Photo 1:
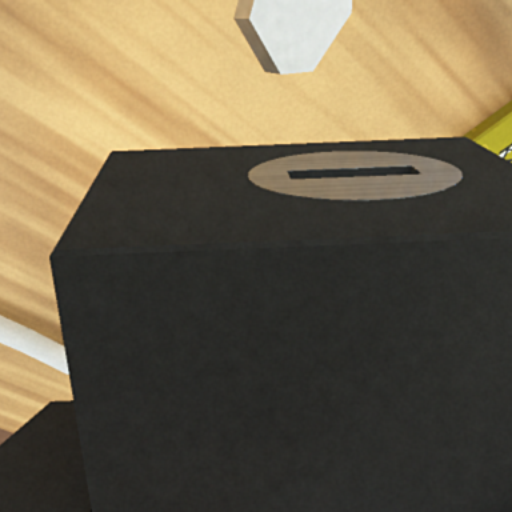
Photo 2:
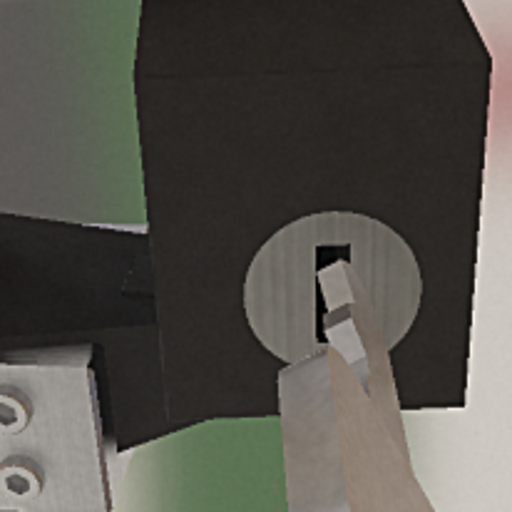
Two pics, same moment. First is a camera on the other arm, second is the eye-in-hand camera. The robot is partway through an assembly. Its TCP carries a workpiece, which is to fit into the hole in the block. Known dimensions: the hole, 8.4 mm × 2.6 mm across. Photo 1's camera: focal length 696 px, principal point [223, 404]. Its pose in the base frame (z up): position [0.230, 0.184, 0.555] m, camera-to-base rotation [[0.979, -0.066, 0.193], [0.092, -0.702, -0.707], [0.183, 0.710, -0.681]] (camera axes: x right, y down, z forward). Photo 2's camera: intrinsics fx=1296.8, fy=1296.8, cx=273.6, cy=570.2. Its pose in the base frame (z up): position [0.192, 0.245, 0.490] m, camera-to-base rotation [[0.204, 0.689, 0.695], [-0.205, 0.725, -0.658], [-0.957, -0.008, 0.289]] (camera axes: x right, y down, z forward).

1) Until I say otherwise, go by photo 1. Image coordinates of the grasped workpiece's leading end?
[288, 71]

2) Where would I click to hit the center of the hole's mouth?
[352, 173]

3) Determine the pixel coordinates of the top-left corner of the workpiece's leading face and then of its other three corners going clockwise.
[264, 72], [296, 69], [312, 71], [280, 74]

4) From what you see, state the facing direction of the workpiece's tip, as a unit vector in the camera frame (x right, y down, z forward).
[0.04, 0.86, 0.51]

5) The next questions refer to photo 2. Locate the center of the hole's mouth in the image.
[332, 294]

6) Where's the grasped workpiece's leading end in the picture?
[346, 282]

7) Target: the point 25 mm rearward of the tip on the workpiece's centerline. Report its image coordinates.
[383, 493]

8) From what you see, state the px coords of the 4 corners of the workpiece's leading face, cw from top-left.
[327, 275], [350, 263], [364, 289], [341, 301]

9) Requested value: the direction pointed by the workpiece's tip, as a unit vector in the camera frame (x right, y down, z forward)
[-0.04, -0.65, 0.76]

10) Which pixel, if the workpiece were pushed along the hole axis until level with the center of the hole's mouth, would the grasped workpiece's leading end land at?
[339, 243]

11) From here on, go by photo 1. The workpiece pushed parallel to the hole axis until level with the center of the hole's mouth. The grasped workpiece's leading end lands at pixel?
[287, 174]

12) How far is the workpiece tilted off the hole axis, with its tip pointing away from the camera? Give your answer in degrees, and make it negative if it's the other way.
0

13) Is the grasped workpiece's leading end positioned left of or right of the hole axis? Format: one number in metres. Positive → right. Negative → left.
-0.004

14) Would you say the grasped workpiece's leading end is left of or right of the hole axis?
left

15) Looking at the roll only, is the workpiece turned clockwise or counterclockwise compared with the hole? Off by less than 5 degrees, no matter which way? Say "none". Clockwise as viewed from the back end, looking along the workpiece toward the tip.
counterclockwise

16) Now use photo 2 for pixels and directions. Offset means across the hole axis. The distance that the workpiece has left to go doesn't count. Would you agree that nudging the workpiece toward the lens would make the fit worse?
Yes
